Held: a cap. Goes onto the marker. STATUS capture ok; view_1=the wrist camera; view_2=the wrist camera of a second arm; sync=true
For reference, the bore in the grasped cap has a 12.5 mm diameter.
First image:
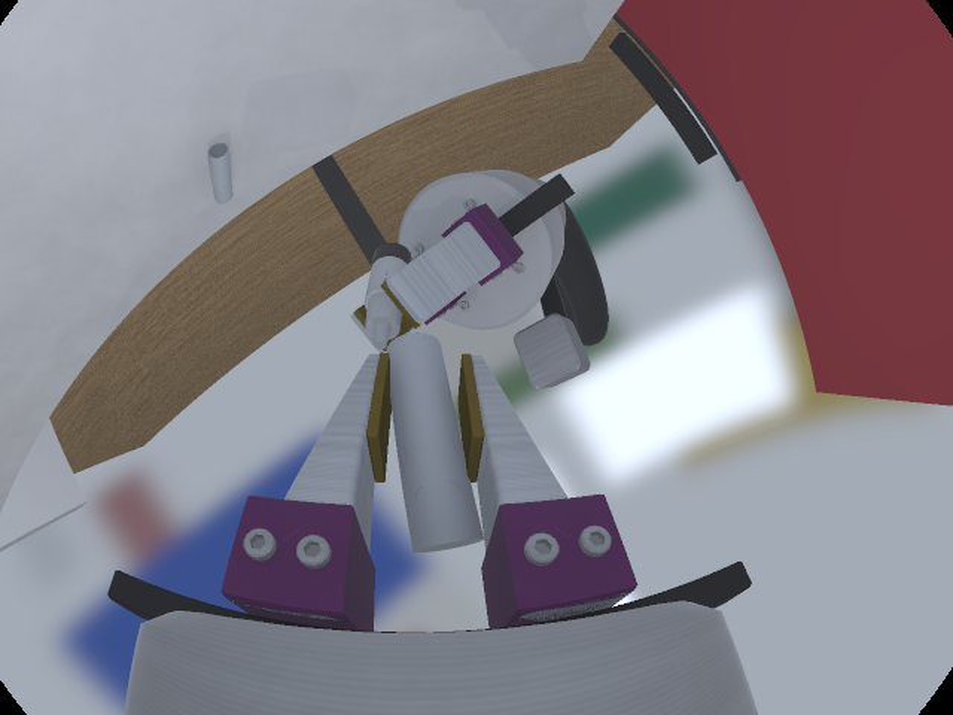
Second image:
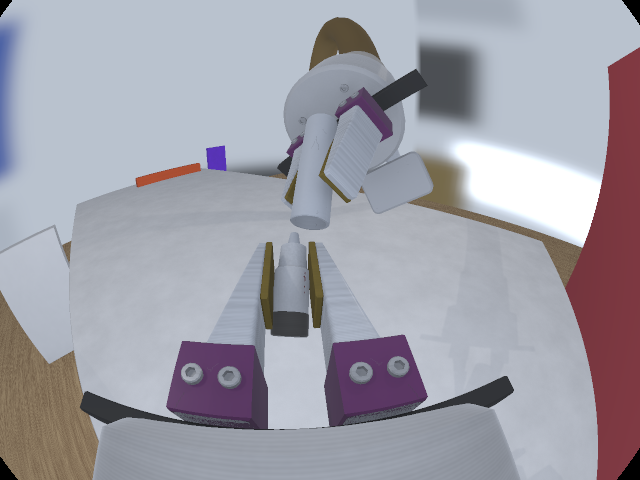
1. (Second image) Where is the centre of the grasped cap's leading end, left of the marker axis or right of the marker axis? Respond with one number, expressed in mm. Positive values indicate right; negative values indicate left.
5.8
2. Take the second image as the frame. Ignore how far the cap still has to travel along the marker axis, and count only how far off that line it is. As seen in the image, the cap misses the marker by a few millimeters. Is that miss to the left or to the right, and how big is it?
To the right, 5.8 mm
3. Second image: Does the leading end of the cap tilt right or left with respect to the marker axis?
Left
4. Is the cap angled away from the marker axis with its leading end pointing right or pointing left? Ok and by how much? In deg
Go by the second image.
Left, 4°
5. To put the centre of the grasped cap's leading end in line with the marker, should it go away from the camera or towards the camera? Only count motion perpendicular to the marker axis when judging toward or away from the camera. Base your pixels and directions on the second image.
Away
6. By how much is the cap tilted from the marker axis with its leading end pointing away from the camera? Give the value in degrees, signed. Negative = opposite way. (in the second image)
8
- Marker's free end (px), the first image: (380, 345)
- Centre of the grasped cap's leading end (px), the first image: (413, 349)
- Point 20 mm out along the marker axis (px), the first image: (373, 408)
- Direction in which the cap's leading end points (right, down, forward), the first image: [-0.21, -0.79, 0.57]
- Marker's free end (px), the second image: (294, 233)
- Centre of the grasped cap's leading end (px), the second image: (309, 223)
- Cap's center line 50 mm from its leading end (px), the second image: (321, 127)
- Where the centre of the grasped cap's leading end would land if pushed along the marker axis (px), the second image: (309, 226)
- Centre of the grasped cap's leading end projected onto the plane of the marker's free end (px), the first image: (413, 346)
